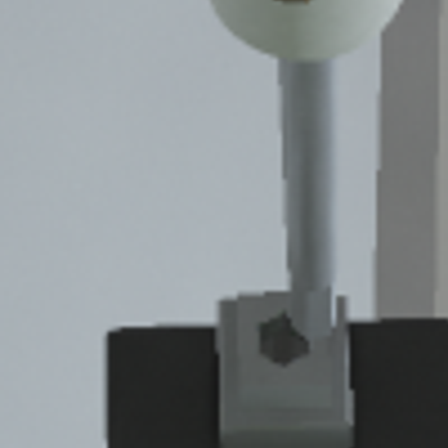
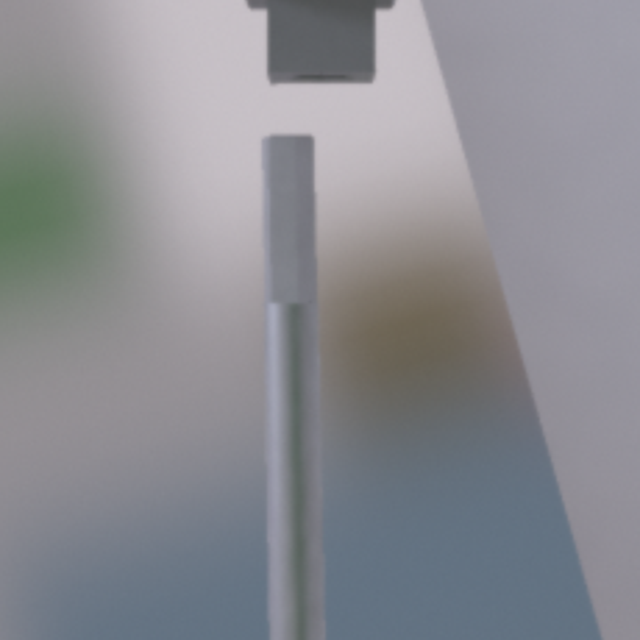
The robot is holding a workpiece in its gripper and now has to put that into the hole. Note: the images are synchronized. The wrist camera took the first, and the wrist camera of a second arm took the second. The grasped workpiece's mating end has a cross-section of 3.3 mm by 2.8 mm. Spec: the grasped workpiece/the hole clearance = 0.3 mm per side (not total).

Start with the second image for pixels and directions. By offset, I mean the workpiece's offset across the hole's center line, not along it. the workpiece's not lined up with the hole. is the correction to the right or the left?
to the right
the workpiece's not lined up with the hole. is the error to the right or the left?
to the left
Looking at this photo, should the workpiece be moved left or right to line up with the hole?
It should be moved right.
